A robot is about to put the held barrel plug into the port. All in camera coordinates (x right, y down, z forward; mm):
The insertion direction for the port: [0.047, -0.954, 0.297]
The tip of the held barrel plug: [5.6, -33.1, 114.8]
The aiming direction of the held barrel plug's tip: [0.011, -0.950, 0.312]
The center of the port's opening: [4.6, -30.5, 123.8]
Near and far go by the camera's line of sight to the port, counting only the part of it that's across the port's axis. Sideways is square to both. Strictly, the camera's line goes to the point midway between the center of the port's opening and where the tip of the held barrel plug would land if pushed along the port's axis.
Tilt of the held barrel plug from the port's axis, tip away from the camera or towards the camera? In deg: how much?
1 degree away

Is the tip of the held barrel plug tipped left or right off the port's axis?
Left

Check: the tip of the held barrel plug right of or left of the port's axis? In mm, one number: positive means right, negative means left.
1.2

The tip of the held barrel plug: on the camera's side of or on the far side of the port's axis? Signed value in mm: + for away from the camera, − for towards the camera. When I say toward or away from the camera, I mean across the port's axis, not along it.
-9.4
